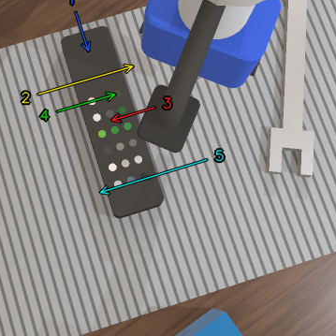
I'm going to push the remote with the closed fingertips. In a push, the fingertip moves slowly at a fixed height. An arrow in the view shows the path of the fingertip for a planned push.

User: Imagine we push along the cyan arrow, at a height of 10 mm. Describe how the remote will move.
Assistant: It slides, and turns clockwise by about 30° (seen from above).
